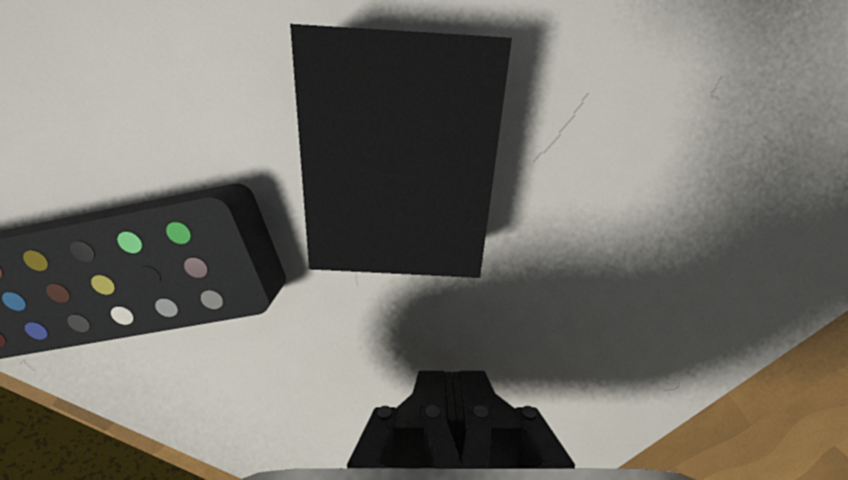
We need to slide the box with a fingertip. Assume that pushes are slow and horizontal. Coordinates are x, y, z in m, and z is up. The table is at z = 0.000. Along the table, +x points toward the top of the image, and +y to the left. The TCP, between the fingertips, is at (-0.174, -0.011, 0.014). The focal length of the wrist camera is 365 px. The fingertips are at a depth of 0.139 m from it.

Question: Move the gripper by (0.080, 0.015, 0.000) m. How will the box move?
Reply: It slides along with almost no turn.

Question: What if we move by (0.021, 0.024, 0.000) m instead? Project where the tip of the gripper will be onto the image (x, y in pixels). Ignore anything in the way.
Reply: (385, 346)
